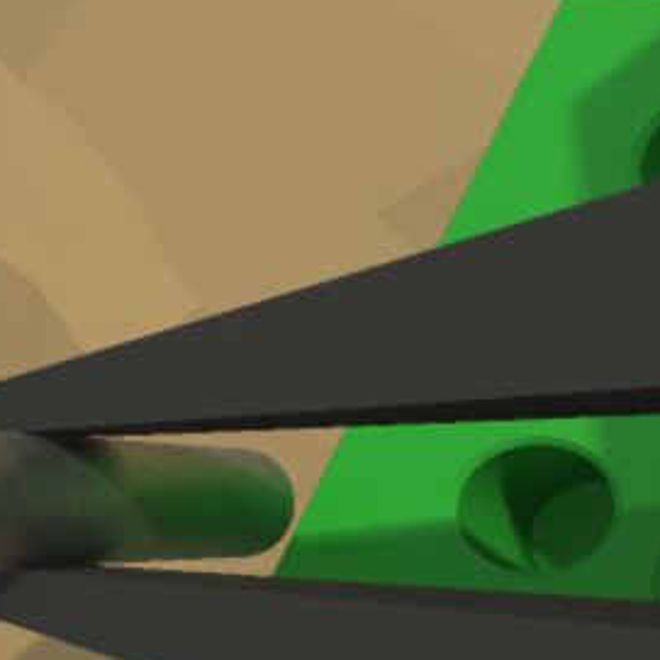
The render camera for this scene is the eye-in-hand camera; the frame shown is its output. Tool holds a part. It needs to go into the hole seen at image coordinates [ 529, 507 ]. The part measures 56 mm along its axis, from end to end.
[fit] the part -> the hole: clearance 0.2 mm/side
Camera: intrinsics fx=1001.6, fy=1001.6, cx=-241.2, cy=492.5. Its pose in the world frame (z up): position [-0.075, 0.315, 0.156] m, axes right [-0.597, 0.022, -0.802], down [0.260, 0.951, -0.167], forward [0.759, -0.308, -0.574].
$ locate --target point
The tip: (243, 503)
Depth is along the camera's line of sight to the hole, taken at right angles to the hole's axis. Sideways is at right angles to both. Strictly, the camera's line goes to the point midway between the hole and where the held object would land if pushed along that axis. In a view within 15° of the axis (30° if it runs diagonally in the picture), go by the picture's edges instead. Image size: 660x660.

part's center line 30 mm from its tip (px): (69, 501)
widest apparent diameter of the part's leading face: 93 px
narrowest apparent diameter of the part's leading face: 90 px
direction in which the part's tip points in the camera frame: [0.81, 0.01, 0.58]
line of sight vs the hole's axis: 19 deg
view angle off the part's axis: 28 deg
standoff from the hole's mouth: 7.1 mm
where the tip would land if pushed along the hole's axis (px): (276, 513)
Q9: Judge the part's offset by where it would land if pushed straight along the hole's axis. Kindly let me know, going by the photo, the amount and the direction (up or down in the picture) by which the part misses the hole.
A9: Down, 9.1 mm
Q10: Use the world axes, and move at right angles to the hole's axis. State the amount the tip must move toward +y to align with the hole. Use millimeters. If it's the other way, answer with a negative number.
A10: 5.2
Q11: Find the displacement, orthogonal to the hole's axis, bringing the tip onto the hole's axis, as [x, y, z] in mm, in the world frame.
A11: [-22.9, 5.2, 0.0]
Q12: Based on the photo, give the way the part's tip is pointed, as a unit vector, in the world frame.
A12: [-0.04, -0.15, -0.99]
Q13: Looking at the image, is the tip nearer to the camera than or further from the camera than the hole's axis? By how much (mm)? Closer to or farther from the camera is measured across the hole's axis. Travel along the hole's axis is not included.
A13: further, 21.7 mm
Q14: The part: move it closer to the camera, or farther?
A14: Closer
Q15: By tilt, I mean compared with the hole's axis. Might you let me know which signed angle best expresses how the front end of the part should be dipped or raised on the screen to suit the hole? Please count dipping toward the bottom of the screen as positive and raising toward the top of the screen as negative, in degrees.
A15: +8°
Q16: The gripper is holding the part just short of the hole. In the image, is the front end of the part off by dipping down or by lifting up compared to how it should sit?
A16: up
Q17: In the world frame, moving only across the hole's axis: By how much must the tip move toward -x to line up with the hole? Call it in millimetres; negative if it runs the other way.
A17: 22.9
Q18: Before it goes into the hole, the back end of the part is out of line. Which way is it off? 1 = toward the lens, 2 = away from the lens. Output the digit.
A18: 1
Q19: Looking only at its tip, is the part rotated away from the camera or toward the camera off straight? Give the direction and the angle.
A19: Away from the camera, 3°
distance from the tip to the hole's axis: 23.5 mm
